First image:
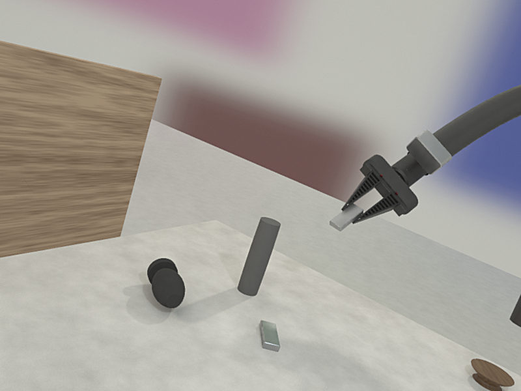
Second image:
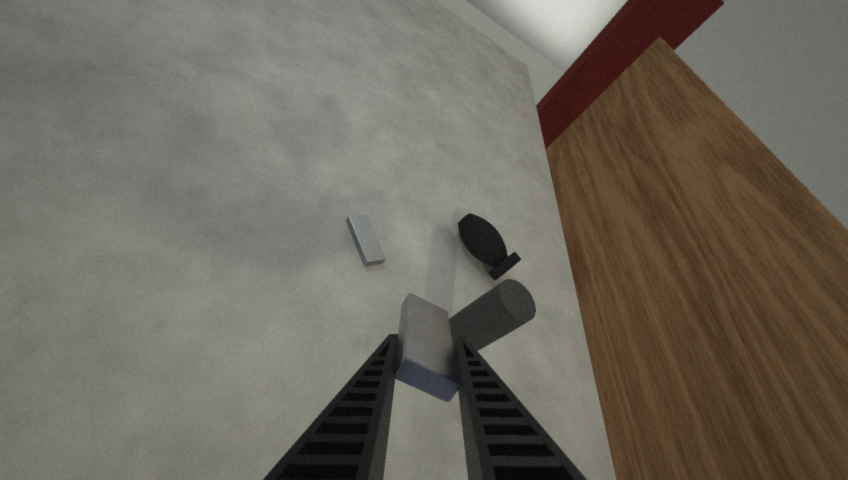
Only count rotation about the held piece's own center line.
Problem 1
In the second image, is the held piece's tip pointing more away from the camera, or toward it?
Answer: away
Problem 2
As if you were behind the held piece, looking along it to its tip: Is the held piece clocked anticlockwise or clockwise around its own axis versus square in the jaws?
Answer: clockwise
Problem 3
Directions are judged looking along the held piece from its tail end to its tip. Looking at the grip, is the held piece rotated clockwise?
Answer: yes
